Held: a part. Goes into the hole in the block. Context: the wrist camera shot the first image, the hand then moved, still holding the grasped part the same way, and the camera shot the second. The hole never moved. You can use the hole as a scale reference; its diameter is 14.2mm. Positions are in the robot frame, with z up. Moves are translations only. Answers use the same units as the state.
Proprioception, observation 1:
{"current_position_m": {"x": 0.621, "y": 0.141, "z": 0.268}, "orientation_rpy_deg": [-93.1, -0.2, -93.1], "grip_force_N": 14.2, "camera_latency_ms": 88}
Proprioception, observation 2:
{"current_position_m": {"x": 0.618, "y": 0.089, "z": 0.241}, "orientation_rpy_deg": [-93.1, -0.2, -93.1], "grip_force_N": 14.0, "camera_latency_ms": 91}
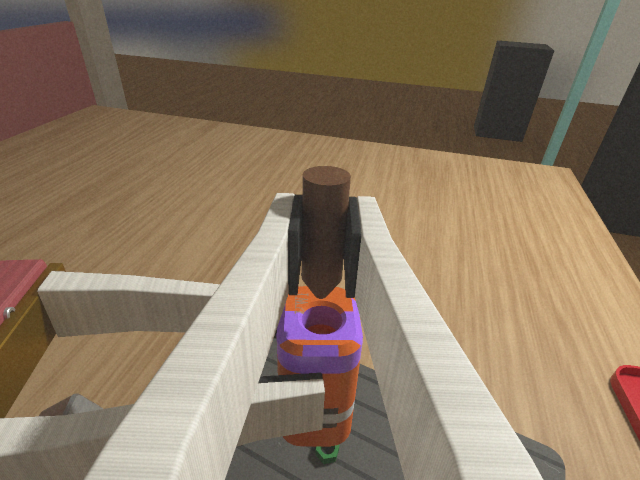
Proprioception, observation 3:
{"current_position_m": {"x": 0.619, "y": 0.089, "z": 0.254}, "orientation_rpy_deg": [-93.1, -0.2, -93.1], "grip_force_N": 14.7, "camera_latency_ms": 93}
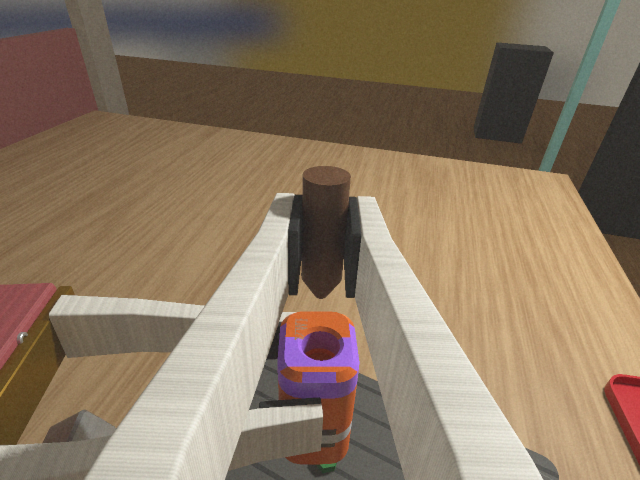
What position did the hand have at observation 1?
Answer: {"x": 0.621, "y": 0.141, "z": 0.268}
